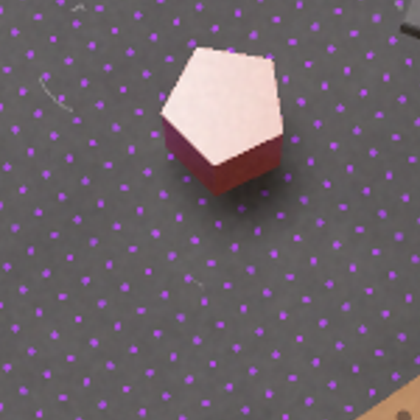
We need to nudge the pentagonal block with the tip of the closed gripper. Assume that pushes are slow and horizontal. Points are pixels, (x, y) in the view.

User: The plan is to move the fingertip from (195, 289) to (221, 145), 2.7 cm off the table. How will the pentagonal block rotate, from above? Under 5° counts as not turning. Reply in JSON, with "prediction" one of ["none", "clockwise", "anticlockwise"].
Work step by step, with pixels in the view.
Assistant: In the view, it goes mostly up.
The center of mass is at (225, 121). Projected to the push's height, it's at (225, 114).
The push's line passes through the center of mass.
Pushing up, through the center of mass, slides it with almost no turn.
Answer: {"prediction": "none"}
